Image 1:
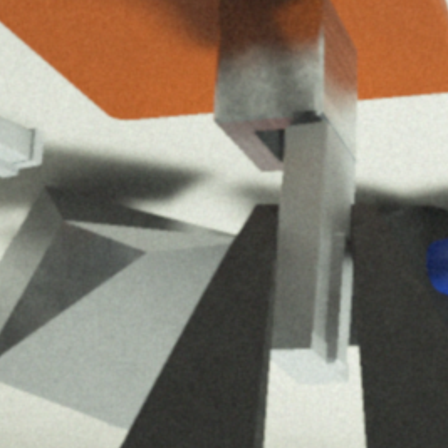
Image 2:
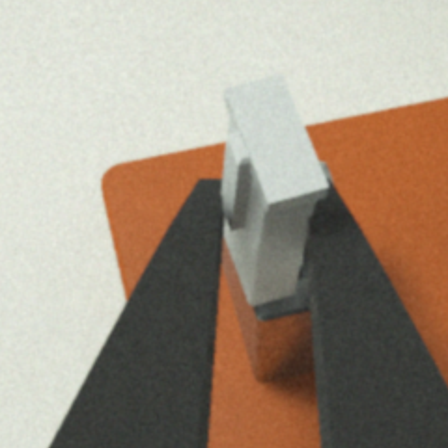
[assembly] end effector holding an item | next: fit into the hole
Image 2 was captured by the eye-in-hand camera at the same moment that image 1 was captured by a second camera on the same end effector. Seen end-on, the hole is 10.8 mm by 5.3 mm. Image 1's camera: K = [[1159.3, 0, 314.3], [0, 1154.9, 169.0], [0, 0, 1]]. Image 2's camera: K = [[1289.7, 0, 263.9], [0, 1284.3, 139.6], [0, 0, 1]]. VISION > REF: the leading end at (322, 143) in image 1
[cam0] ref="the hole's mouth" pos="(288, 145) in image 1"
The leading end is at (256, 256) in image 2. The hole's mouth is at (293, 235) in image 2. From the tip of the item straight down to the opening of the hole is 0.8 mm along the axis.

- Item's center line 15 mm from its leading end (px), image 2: (266, 193)

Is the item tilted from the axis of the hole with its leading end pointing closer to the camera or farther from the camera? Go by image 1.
Farther

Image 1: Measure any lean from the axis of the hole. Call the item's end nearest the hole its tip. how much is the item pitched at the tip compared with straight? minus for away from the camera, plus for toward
-7.0°
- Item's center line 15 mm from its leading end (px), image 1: (313, 267)

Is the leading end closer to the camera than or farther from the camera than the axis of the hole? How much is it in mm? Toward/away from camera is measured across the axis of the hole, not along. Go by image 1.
3 mm closer

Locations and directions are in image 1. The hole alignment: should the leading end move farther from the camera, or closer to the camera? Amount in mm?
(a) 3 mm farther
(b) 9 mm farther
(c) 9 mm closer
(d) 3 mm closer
a
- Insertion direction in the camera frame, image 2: [-0.01, 0.59, 0.81]
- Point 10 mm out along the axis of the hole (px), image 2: (296, 183)
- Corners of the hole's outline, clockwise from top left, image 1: (252, 131), (297, 127), (321, 159), (279, 162)

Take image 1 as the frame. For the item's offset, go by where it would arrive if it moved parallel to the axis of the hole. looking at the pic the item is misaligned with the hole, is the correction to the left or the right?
to the left

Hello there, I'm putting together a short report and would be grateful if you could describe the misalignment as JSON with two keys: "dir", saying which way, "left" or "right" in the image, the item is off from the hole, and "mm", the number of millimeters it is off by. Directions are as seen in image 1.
{"dir": "right", "mm": 4}
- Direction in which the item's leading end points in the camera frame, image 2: [-0.07, 0.48, 0.87]

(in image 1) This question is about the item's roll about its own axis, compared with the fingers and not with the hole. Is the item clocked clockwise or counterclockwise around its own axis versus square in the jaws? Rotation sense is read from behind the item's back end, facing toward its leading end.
Counterclockwise
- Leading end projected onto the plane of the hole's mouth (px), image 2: (256, 260)
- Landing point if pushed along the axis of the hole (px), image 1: (322, 136)
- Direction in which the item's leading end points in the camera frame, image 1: [0.07, -0.90, 0.44]

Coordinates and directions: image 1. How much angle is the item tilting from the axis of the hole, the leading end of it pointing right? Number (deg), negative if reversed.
3.3

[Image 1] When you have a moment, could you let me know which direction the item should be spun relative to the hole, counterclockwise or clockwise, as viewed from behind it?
Clockwise

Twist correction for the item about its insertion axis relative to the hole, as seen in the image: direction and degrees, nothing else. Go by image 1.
clockwise 4.7°

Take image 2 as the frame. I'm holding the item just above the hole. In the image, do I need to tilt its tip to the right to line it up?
Yes
